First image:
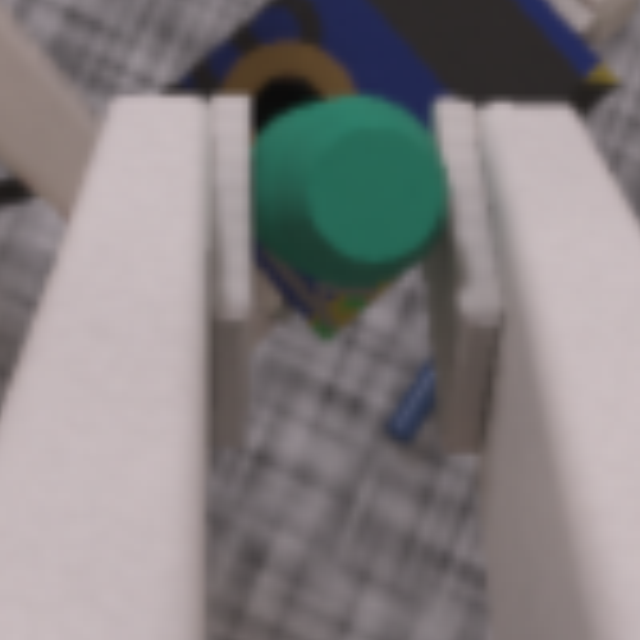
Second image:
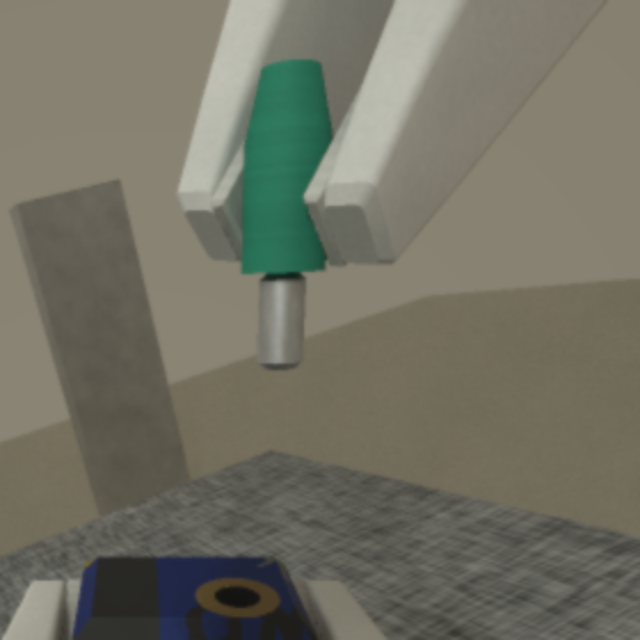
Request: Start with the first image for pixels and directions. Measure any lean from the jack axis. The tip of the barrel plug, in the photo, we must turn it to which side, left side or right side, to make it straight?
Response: right
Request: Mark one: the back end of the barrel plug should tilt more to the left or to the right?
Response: left
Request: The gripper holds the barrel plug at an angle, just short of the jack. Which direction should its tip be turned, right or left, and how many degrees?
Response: Right, 3 degrees
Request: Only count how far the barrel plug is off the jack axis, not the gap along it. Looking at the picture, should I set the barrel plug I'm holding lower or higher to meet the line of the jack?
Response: higher
